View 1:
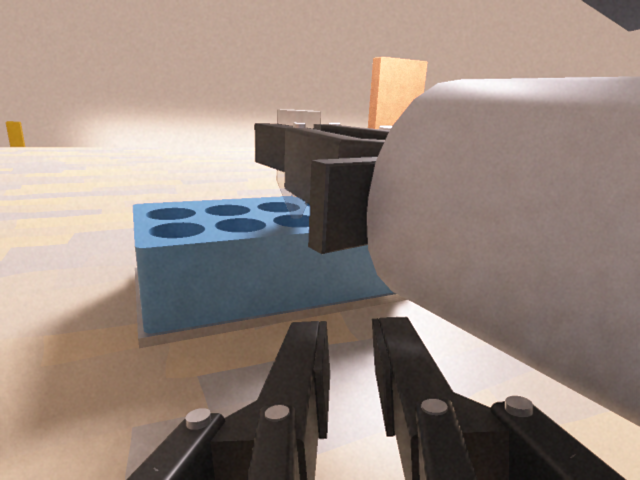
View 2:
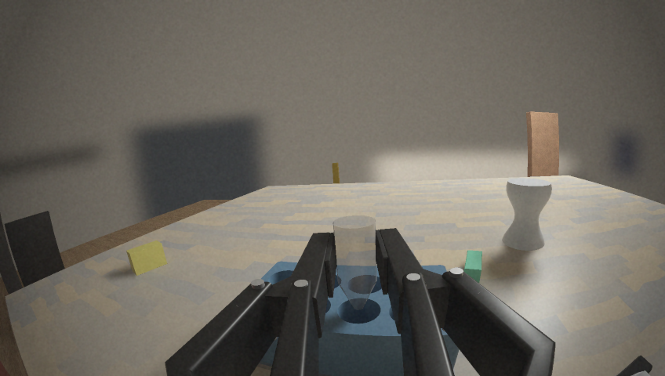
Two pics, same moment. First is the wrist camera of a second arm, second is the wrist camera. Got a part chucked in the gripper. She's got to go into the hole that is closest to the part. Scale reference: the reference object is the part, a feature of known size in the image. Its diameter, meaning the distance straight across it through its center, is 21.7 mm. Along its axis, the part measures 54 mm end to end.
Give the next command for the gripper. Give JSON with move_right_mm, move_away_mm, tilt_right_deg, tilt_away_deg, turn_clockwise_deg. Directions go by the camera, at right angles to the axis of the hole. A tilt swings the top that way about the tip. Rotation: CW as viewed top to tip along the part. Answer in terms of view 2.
{"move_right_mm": 0.3, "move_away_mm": -0.4, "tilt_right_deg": 0, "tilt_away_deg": 0, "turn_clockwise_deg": 0}
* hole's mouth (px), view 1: (297, 220)
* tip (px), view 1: (296, 217)
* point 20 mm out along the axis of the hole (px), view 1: (298, 183)
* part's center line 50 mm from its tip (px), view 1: (299, 119)
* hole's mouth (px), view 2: (359, 310)
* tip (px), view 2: (358, 307)
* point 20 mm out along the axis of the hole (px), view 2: (357, 282)
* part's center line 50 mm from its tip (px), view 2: (354, 229)
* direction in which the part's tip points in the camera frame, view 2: [0.07, 0.99, 0.15]
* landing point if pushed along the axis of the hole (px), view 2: (358, 309)
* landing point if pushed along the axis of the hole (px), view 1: (296, 220)
